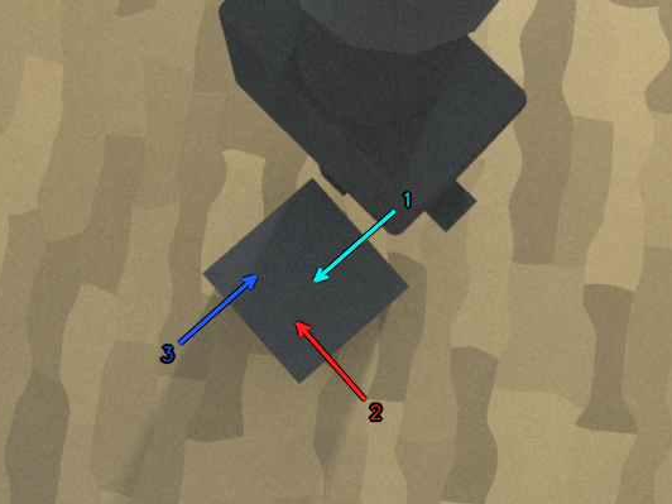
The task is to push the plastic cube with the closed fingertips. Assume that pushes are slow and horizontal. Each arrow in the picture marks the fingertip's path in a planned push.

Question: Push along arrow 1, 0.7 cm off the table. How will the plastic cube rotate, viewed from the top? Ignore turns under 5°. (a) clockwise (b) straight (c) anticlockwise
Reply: b
